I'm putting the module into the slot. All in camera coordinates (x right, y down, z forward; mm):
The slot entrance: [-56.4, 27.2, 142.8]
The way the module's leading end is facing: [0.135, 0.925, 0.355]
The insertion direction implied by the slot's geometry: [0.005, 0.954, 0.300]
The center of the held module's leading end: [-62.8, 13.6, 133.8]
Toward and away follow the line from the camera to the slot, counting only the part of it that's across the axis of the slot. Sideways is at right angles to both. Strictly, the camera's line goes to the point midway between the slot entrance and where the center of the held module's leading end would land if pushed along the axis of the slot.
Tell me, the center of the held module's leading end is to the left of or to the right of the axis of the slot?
Left

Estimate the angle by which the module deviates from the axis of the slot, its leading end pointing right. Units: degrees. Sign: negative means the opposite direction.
8.3

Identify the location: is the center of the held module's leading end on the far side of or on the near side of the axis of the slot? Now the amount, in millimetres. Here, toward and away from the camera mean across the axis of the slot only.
Near side, 1.4 mm
